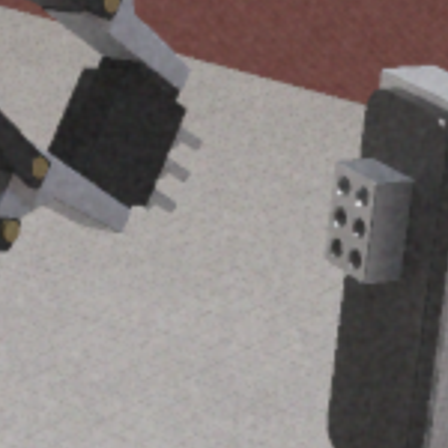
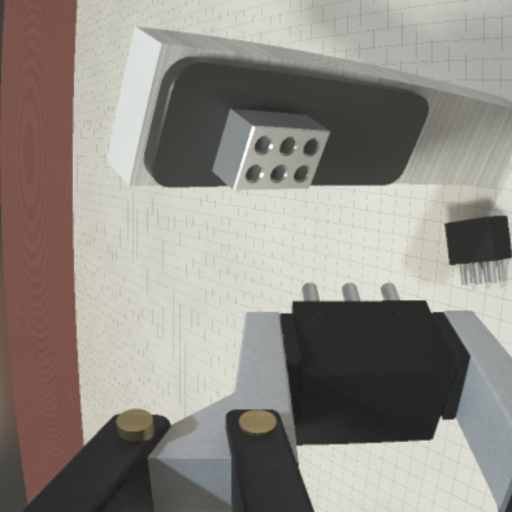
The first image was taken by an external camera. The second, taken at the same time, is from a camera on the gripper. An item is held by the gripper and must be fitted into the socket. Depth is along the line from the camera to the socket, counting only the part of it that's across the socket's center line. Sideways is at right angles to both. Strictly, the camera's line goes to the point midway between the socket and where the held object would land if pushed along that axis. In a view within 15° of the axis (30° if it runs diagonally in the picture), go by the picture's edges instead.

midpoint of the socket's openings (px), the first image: [349, 222]
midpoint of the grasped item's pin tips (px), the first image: [173, 174]
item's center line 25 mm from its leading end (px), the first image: [98, 126]
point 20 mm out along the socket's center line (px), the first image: [280, 230]
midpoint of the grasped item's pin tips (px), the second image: [347, 305]
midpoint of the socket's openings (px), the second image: [283, 160]
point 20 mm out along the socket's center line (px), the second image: [332, 199]
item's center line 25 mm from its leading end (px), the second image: [368, 391]
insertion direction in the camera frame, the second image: [-0.52, -0.59, 0.62]
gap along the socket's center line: 0.045 m
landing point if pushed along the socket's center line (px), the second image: [232, 193]
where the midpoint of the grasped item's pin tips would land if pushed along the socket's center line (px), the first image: [332, 159]

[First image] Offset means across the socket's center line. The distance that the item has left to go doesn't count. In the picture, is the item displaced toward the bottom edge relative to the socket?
No

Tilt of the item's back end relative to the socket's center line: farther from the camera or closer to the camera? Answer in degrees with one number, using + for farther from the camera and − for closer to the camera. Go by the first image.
-13

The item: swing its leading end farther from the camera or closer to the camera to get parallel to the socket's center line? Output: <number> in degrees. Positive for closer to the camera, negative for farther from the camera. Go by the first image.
+13

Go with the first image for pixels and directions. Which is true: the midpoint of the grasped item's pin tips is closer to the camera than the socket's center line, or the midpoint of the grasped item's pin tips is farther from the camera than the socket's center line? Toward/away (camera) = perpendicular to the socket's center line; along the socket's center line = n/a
farther

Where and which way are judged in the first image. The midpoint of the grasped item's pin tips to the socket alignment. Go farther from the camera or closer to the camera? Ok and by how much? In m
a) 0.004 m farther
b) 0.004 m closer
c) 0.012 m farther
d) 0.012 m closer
b

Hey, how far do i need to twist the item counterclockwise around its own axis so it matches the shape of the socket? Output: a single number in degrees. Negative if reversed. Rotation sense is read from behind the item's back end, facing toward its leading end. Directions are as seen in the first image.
-16

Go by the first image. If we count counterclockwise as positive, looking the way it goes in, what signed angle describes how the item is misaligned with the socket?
16°

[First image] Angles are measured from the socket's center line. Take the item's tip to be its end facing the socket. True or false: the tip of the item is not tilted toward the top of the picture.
True

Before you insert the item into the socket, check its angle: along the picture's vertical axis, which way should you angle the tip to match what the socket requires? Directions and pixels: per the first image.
Up

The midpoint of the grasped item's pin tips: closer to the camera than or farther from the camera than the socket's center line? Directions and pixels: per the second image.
closer

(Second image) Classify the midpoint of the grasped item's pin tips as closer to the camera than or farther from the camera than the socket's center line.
closer
